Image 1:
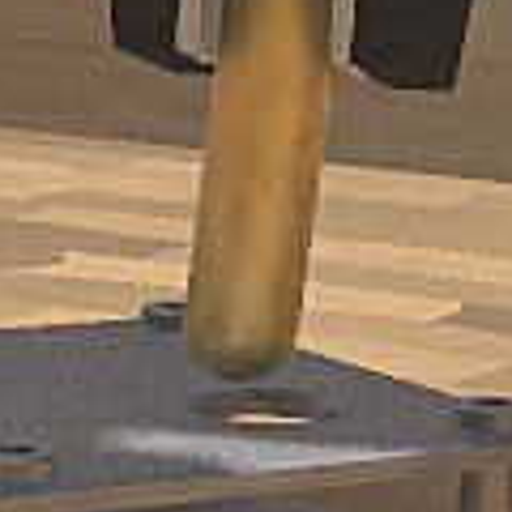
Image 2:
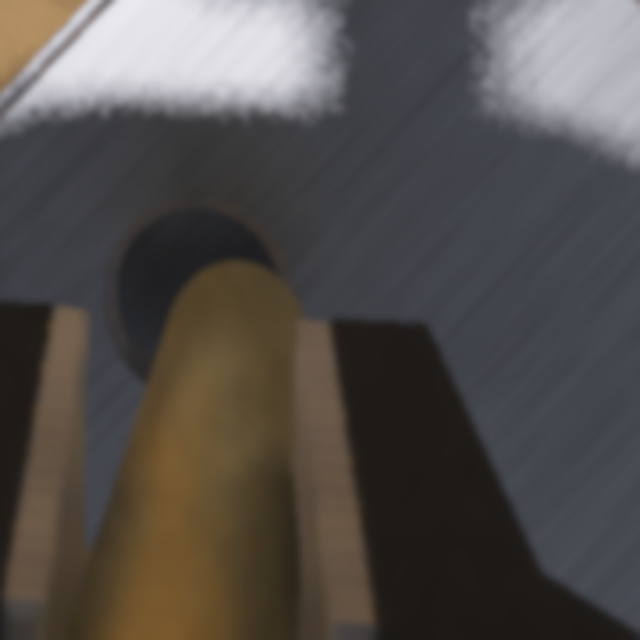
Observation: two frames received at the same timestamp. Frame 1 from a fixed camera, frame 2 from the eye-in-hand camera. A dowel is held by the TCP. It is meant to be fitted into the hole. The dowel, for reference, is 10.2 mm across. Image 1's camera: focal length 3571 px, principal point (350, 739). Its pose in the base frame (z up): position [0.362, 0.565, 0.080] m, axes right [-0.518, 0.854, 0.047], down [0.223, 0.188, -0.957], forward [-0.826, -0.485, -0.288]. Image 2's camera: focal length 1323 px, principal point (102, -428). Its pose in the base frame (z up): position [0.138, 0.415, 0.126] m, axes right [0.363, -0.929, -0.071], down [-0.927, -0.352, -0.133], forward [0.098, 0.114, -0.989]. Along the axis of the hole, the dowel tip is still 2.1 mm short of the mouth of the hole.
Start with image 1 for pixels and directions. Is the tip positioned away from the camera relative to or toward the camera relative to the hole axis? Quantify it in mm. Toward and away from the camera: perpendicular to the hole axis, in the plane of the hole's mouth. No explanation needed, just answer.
away, 1 mm
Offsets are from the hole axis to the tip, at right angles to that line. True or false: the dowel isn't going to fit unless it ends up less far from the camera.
True
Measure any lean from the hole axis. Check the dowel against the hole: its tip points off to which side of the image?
Left
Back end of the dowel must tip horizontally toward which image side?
Left
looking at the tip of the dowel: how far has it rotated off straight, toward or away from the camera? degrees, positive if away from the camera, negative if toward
+3.8°
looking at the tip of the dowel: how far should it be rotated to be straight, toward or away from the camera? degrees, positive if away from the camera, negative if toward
-3.8°
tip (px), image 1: (233, 378)
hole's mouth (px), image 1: (269, 405)
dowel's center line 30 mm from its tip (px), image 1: (278, 41)
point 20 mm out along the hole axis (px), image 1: (279, 179)
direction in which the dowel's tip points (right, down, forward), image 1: [-0.14, 0.93, 0.35]
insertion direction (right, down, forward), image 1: [-0.05, 0.96, 0.29]
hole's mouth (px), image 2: (198, 300)
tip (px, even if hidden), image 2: (243, 316)
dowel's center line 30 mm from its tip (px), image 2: (204, 524)
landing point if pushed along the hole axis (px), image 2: (242, 304)
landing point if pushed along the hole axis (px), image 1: (232, 402)
